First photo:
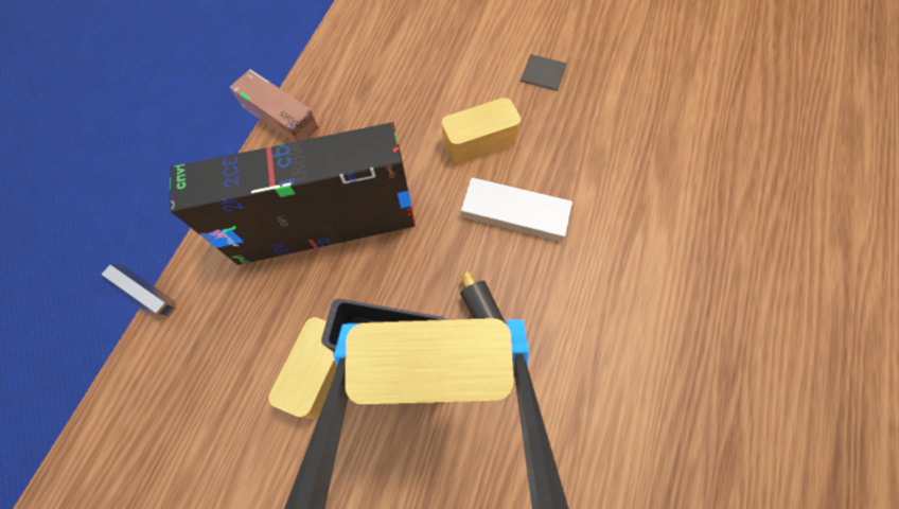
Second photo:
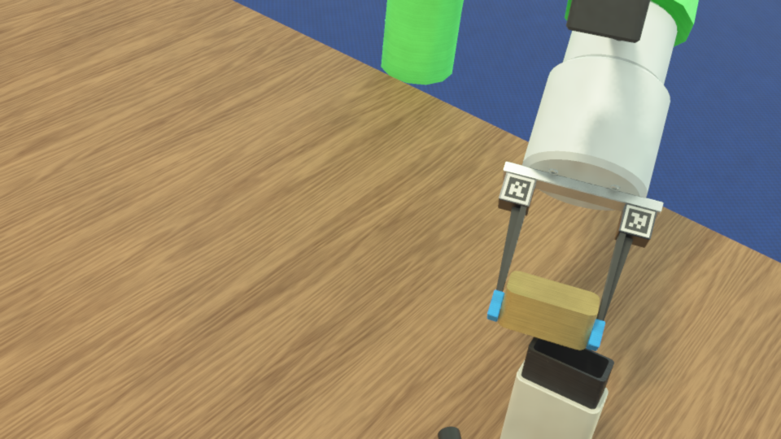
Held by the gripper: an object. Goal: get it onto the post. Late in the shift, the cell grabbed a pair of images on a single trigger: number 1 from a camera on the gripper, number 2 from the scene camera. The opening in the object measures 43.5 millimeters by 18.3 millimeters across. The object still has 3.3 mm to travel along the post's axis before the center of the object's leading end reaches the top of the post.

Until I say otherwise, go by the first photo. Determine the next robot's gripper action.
Swing the object's rear end 10 degrees up in the image, pivoting on its leading end. Roll it 12 degrees clockwise, as seen from its rear end. Move the object 18 mm left and 10 mm up in the image. Then guide it straight on.
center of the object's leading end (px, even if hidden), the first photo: [434, 359]
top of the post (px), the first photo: [384, 331]
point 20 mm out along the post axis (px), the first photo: [375, 317]
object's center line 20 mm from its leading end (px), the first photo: [429, 360]
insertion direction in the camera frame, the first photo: [0.02, 0.38, 0.93]
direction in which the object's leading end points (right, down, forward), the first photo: [0.05, 0.21, 0.98]
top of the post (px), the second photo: [571, 354]
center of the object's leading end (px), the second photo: [542, 326]
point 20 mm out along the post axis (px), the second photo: [579, 328]
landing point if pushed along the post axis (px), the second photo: [541, 331]
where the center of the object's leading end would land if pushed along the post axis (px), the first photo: [435, 361]
